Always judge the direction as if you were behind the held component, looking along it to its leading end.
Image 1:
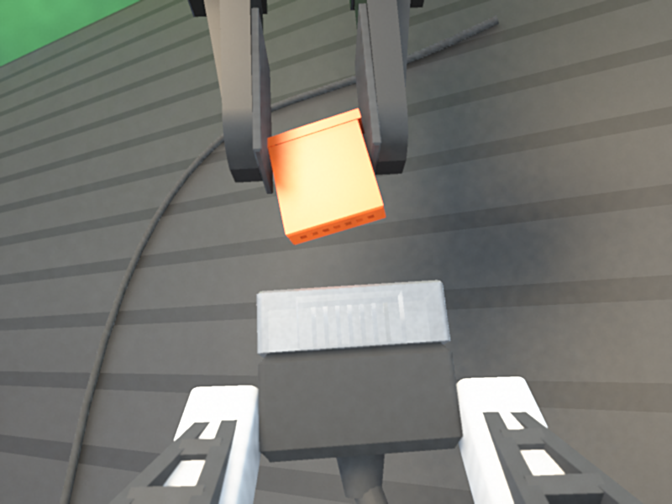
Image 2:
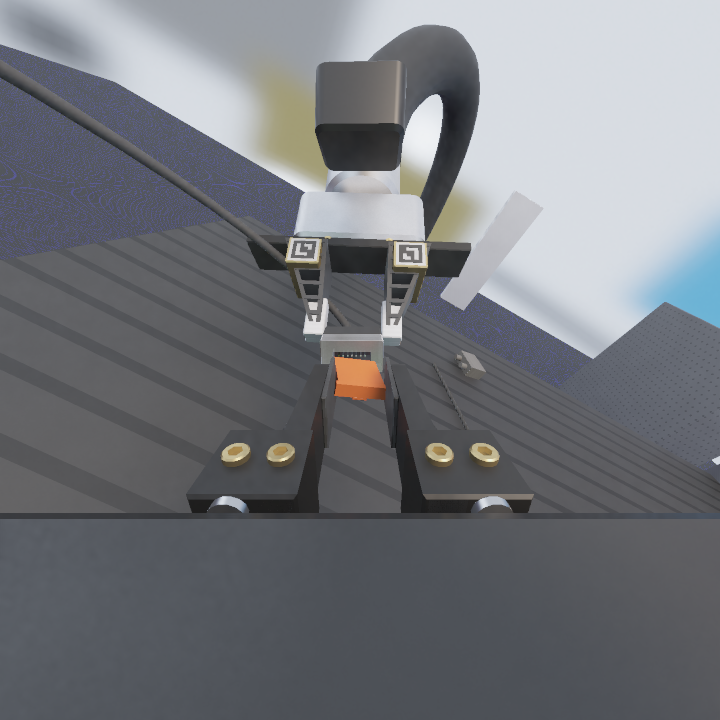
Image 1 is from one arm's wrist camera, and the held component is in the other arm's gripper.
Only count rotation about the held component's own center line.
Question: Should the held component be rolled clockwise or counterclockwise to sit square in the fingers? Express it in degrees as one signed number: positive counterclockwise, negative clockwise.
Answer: 12
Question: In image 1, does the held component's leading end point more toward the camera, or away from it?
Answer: Toward
